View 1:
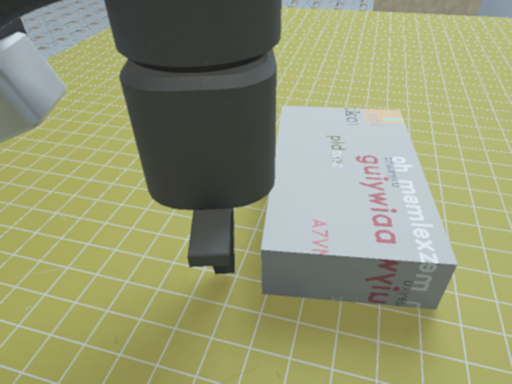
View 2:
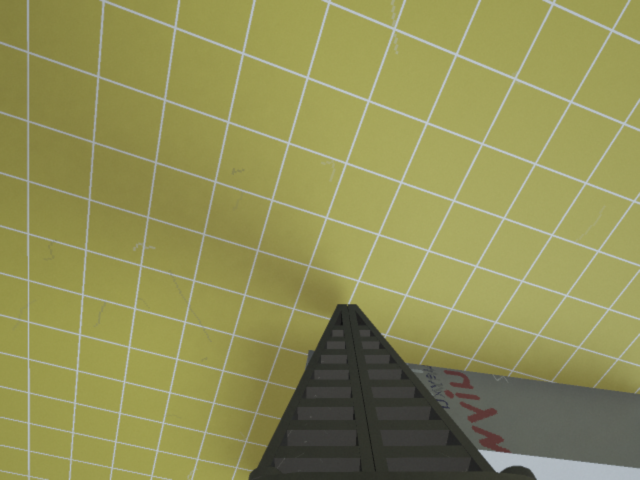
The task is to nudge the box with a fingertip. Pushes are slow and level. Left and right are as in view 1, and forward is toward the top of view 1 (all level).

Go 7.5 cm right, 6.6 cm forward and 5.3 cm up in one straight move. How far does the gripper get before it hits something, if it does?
About 2.4 cm
